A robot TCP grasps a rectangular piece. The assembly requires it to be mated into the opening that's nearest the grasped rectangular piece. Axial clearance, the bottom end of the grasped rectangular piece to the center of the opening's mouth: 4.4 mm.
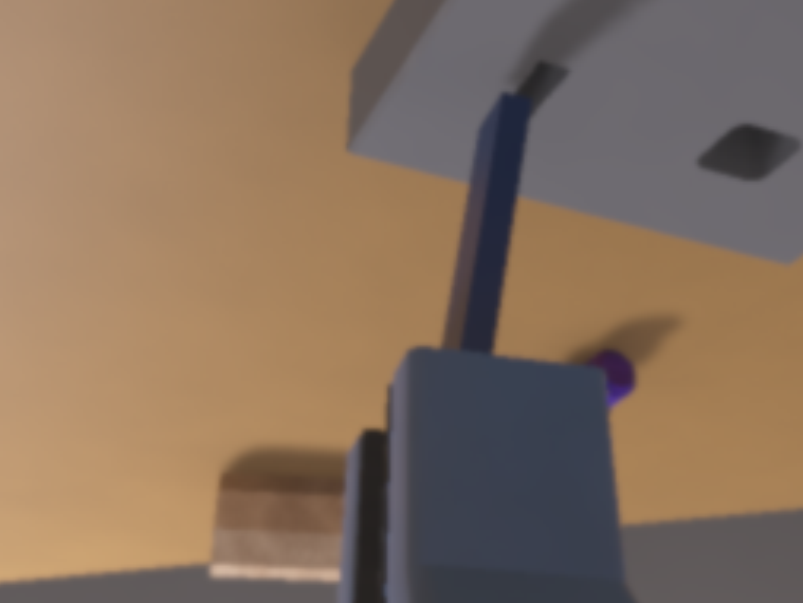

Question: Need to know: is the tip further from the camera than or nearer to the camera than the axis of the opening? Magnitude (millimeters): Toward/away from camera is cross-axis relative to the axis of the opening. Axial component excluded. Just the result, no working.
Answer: Nearer, 1.6 mm
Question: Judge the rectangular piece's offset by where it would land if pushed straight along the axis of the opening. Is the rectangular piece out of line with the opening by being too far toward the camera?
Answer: Yes
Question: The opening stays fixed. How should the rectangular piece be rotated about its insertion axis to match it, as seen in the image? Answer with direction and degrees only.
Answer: clockwise 9 degrees
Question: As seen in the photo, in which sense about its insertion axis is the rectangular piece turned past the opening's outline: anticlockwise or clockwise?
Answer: anticlockwise
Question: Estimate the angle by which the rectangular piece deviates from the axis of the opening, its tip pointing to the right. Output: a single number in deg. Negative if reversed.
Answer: +9
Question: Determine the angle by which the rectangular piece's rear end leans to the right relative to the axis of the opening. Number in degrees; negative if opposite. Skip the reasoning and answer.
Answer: -9
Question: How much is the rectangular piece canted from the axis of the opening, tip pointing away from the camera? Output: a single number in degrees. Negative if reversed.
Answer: -7
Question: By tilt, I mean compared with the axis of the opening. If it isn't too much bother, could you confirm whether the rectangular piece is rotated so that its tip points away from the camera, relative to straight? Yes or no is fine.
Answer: No
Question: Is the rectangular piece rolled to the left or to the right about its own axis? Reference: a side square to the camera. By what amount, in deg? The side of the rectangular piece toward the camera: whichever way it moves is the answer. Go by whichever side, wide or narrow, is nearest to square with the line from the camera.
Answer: Right, 13°
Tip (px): [504, 114]
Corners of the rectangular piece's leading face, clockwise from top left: [502, 90], [532, 99], [507, 136], [478, 128]
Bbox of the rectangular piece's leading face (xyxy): [478, 90, 532, 136]
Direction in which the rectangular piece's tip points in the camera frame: [0.15, -0.90, 0.40]
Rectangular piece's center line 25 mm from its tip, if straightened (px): [509, 311]
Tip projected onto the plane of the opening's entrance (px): [504, 83]
